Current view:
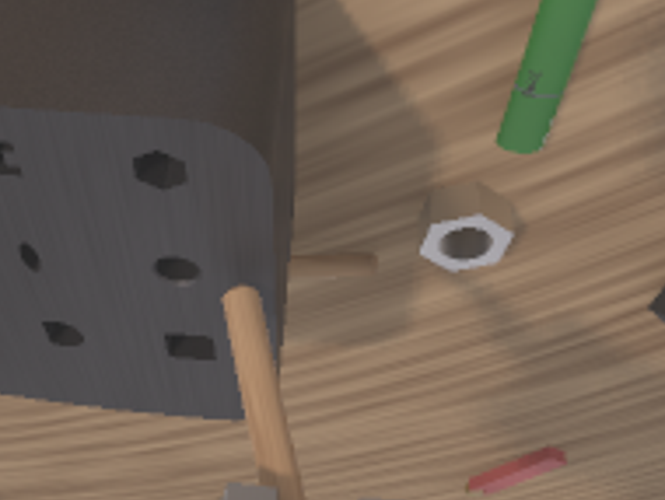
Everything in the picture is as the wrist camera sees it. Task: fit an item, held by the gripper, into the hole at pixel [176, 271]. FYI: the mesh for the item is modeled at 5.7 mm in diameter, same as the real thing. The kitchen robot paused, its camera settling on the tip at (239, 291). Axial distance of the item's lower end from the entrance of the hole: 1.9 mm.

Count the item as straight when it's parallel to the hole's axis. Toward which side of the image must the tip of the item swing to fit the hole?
Right
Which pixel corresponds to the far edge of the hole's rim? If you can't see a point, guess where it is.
(175, 283)
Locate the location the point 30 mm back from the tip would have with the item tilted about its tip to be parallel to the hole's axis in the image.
(218, 469)
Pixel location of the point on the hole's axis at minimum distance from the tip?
(175, 281)
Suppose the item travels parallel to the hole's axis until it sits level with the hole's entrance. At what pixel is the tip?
(241, 281)
